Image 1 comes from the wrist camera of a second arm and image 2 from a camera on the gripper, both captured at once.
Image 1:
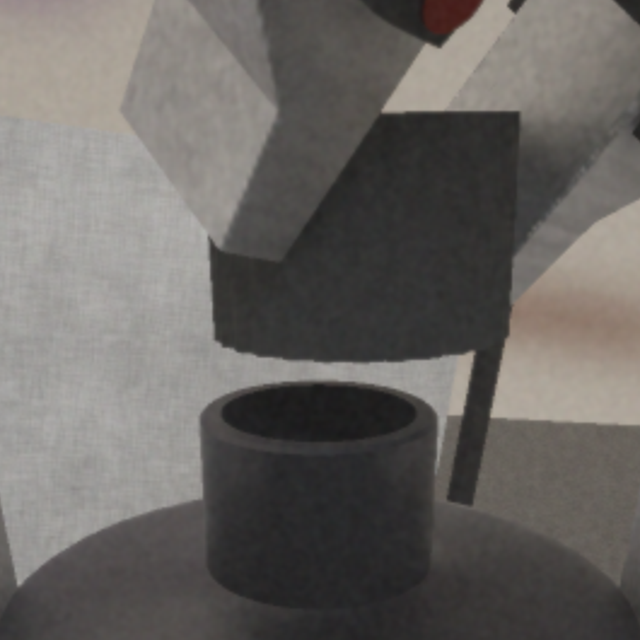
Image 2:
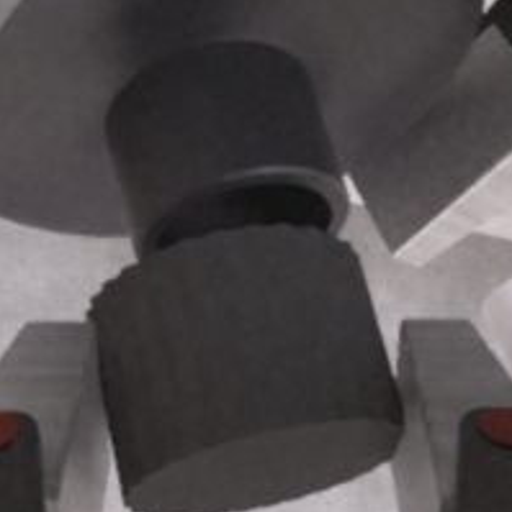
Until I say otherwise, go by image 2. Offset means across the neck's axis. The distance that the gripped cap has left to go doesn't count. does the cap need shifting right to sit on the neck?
yes
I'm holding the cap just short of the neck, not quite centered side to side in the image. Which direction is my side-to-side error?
Leftward.
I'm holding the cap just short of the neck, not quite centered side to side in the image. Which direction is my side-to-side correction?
Rightward.
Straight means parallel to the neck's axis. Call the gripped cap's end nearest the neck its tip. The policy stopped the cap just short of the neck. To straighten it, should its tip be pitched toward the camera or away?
Its tip should be pitched away from the camera.
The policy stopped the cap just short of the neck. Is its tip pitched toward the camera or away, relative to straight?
Its tip is pitched toward the camera.
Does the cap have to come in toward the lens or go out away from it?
out
